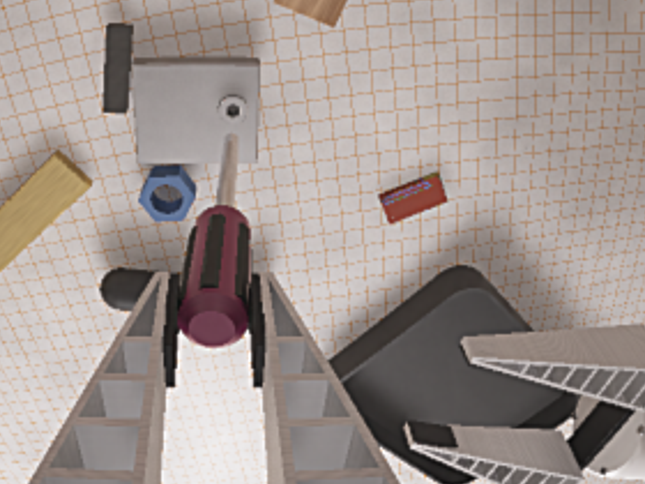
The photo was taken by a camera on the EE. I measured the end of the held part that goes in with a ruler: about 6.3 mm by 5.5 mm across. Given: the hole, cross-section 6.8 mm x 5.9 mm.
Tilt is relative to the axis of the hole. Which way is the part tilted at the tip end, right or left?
Right
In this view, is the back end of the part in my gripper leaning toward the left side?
Yes
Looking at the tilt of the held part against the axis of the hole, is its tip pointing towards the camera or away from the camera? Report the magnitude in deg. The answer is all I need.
1° away
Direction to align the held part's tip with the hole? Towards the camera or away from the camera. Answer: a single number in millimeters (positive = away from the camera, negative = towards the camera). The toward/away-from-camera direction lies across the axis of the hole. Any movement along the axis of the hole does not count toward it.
2.9
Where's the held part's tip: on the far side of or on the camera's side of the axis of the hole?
camera's side
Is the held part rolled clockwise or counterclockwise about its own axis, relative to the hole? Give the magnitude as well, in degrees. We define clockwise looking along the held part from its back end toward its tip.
Unclear from this view: probably between 32° clockwise and 10° counterclockwise. I'd look again from closer, or from another side.
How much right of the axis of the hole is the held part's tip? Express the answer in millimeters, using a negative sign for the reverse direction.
-0.9
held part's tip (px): (231, 139)
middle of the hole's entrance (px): (233, 111)
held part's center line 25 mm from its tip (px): (229, 163)
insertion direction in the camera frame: [0.02, -0.60, 0.80]
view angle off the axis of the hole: 20°
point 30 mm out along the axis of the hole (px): (233, 135)
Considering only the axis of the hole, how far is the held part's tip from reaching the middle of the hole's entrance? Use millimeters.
Hard to tell from this far: probably 18 to 48 mm. A closer look would settle it.
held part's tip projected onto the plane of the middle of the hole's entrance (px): (231, 105)
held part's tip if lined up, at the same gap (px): (234, 145)
